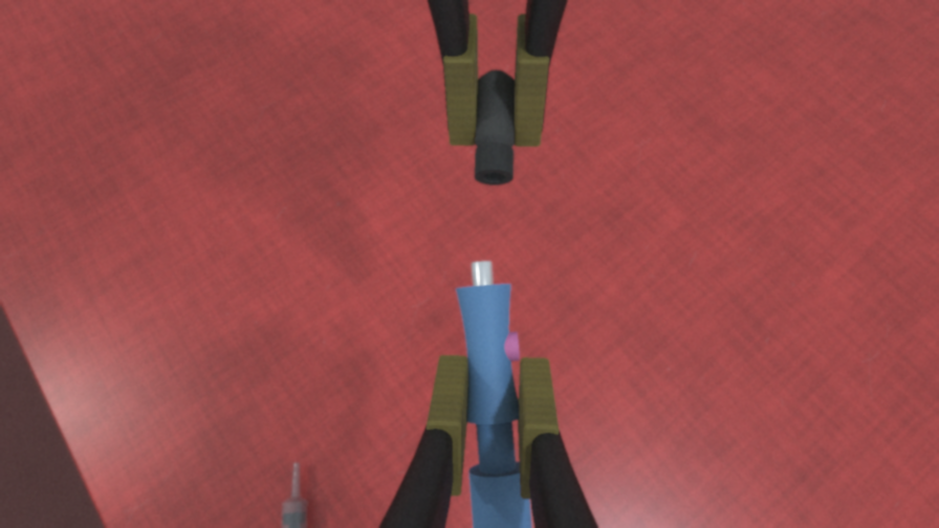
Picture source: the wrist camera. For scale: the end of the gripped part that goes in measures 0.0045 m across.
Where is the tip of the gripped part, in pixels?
(481, 262)

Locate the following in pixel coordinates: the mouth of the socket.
(493, 177)

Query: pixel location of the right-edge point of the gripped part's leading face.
(491, 261)

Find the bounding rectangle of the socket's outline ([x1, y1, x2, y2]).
[482, 173, 504, 182]

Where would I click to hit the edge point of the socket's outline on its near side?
(494, 173)

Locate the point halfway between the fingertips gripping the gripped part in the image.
(493, 389)

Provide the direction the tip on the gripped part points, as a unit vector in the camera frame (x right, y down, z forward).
[-0.08, -0.99, 0.08]

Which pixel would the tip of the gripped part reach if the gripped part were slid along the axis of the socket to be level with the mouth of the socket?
(483, 184)

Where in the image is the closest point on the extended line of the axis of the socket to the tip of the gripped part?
(491, 257)

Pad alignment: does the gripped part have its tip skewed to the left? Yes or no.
yes

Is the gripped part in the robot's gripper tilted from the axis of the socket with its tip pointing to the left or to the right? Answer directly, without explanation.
left

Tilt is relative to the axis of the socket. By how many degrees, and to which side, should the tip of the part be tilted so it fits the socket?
6° to the right

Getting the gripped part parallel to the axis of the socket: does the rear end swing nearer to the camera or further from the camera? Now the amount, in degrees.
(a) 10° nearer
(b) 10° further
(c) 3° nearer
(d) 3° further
a

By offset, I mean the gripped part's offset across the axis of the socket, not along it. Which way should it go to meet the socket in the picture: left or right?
Right

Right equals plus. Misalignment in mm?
-2.1 mm

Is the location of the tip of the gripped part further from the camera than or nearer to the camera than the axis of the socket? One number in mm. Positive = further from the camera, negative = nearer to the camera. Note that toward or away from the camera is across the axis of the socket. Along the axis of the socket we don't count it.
+4.0

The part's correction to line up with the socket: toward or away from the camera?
Toward
